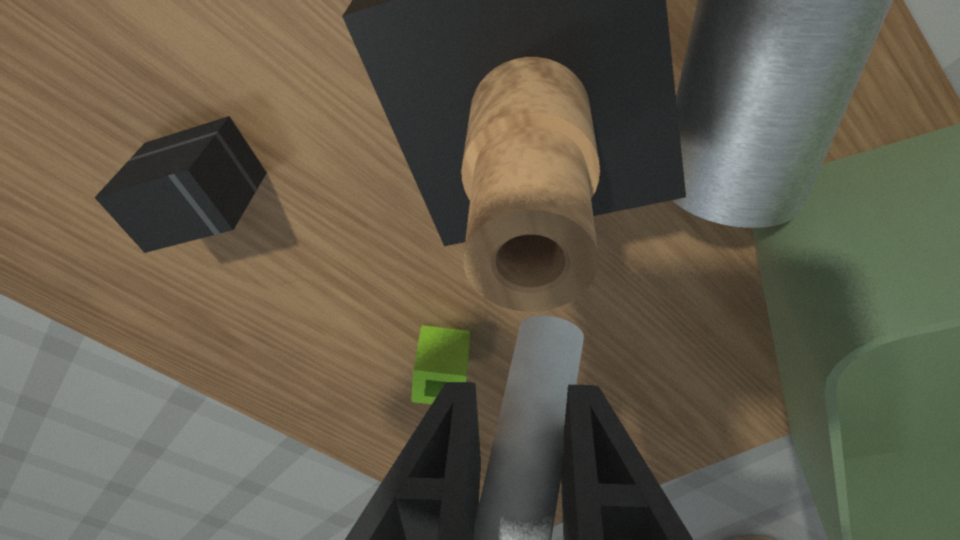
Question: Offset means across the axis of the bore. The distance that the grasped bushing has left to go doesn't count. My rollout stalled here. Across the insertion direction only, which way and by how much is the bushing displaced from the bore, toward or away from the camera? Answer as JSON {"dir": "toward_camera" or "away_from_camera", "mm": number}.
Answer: {"dir": "away_from_camera", "mm": 5.6}
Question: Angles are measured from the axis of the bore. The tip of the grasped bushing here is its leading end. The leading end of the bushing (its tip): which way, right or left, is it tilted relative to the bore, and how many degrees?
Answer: Right, 11°
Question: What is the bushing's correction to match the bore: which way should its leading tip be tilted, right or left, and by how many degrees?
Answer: Left, 11 degrees
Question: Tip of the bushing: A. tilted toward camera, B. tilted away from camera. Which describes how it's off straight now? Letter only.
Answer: A
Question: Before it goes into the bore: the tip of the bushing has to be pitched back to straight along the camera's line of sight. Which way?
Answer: Away from the lens
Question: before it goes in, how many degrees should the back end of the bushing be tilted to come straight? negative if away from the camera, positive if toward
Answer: +13°
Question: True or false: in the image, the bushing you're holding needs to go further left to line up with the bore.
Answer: True
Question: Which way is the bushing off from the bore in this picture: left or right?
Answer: right
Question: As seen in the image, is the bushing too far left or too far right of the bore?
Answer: Too far right
